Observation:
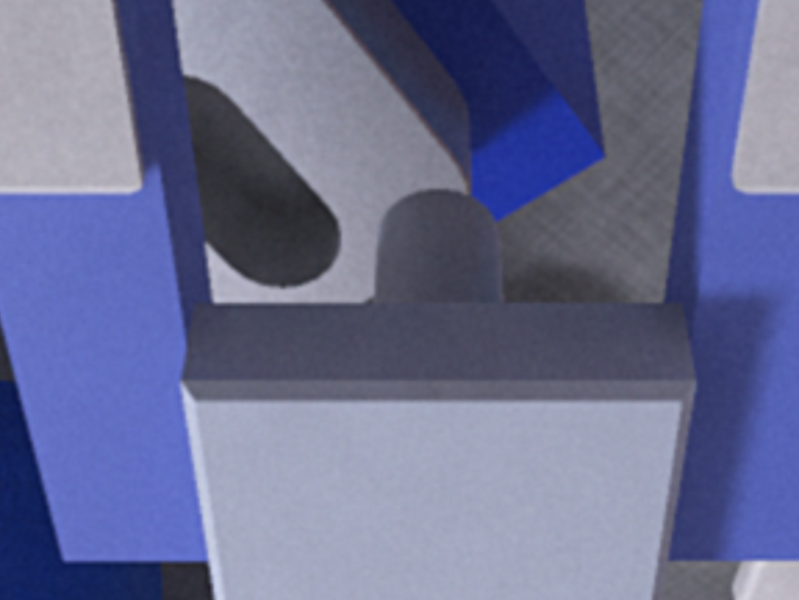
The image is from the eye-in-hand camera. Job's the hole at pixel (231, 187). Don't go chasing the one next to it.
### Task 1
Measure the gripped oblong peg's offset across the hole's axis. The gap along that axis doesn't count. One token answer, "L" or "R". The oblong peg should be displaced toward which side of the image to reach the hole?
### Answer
L
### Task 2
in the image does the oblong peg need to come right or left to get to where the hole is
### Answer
left
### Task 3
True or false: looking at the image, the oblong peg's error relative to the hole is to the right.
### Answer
True
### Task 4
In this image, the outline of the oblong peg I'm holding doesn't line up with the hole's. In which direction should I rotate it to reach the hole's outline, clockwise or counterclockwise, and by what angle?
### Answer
Counterclockwise, 35.7°.
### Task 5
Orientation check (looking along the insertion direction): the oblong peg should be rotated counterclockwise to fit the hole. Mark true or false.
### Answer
True
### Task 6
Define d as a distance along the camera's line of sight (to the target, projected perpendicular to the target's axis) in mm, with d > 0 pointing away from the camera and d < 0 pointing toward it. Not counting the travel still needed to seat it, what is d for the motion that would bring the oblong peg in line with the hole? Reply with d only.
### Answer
3.2
